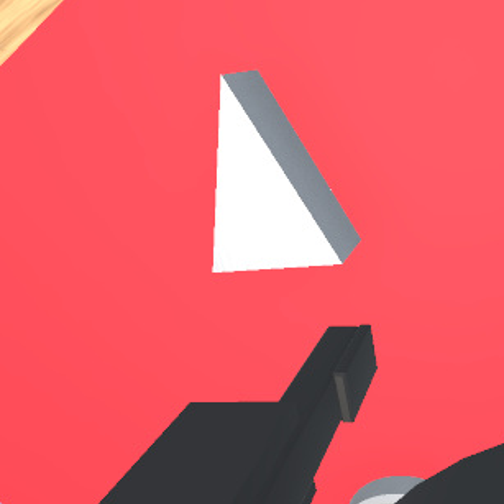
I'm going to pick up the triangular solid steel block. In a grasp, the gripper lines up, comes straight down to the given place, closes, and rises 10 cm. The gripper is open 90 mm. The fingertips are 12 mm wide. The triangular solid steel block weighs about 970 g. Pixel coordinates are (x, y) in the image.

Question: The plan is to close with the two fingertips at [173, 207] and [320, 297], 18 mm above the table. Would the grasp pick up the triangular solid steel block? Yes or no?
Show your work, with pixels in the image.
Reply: Way in: clear.
The fingers overlap it by 18 mm from their tips.
They meet a corner or a slope.
That's too steep for friction to hold.
Answer: No
